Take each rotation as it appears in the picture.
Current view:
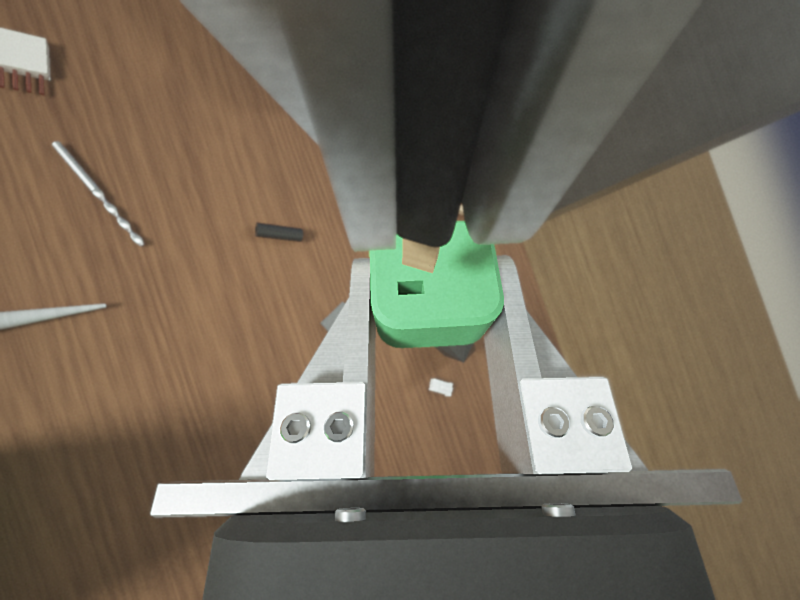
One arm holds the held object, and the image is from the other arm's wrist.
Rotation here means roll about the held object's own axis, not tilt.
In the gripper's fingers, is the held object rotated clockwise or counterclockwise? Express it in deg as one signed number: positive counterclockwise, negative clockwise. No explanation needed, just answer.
-22

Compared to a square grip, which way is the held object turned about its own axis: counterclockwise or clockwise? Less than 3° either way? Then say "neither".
clockwise
